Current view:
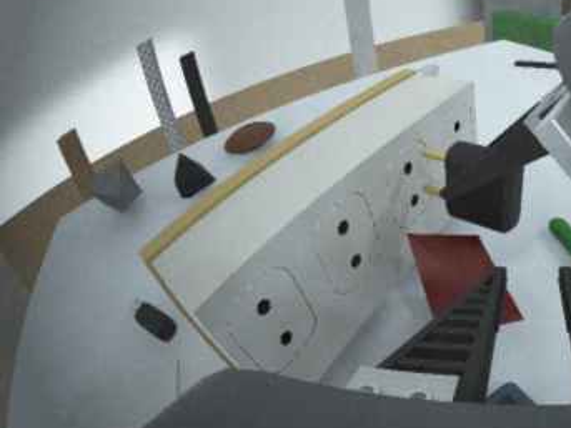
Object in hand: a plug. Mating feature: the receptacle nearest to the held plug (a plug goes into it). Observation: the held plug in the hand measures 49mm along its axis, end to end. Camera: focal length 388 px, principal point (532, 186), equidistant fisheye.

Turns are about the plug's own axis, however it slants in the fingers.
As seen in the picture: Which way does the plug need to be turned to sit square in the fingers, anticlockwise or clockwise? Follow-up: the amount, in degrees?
9.8 deg anticlockwise
